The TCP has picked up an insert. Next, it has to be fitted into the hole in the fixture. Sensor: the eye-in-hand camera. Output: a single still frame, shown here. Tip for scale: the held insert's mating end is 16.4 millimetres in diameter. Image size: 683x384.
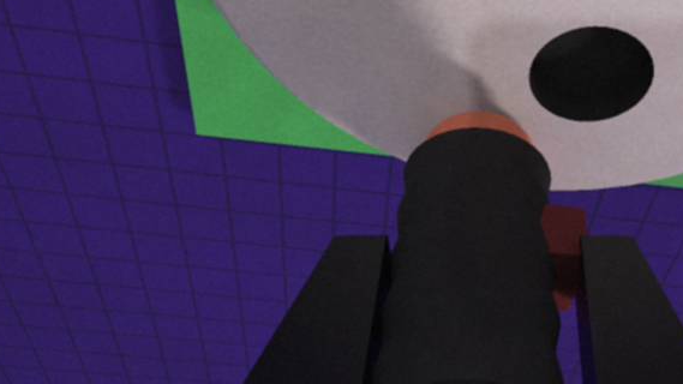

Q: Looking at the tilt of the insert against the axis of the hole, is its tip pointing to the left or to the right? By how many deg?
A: 0°
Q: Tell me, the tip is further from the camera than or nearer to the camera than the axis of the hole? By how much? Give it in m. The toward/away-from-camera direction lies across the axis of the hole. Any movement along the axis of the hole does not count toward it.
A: 0.0131 m further
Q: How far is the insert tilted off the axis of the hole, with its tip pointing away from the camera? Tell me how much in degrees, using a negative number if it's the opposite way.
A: 0
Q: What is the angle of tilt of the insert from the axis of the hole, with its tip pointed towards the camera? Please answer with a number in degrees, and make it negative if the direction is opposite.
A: 0
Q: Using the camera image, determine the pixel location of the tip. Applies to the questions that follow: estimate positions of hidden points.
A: (478, 149)
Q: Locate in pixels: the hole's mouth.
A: (591, 76)
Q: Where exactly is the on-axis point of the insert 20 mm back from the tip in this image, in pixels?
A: (473, 266)
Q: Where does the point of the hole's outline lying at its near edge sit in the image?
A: (592, 26)
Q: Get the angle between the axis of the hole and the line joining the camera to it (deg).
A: 41
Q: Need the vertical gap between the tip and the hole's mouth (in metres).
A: 0.0002
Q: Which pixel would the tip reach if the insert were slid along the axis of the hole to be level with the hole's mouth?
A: (478, 148)
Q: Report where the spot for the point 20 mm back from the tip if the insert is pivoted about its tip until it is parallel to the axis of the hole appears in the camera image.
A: (474, 266)
